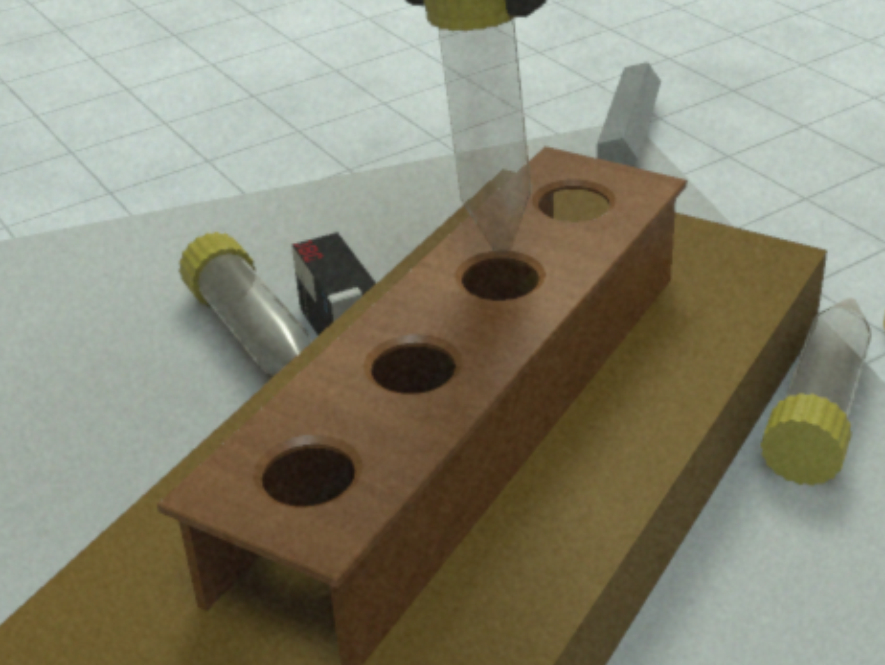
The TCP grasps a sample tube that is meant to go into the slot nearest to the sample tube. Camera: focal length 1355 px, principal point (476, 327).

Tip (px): (502, 249)
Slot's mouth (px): (500, 274)
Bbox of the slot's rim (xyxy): [461, 253, 538, 296]
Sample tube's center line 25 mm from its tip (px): (492, 168)
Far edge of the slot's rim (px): (499, 253)
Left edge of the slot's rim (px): (461, 275)
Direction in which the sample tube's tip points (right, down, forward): [0.11, 0.84, 0.54]
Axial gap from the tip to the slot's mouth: 7 mm
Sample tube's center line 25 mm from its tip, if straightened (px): (500, 170)
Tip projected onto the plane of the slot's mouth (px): (502, 269)
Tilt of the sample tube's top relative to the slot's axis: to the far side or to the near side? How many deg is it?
3° to the far side
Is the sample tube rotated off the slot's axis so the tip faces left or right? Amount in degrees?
5° right
